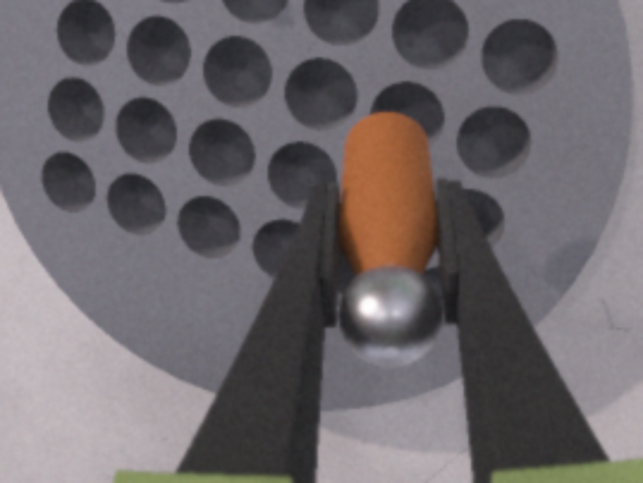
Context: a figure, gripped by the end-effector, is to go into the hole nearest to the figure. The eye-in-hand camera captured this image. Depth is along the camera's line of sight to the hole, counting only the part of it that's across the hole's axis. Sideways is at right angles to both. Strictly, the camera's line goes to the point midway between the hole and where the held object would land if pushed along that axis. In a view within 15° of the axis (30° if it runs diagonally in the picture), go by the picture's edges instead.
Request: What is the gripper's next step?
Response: Swing the figure's back end 12° to the left and 10° toward the viewer, pivoting on its leading end. Shift the figure 2 mm to the right and 1 mm away from the viewer. Then guide it straight in.
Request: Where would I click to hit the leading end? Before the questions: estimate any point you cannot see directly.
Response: (386, 148)
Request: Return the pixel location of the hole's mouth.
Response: (407, 118)
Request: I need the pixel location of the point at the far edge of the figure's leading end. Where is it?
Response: (372, 179)
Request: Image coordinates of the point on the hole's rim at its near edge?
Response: (420, 84)
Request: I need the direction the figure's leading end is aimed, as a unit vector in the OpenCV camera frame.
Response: [-0.01, -0.51, 0.86]
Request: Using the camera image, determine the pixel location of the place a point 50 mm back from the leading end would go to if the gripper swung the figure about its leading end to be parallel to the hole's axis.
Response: (340, 257)
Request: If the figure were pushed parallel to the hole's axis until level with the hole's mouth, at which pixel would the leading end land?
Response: (402, 111)
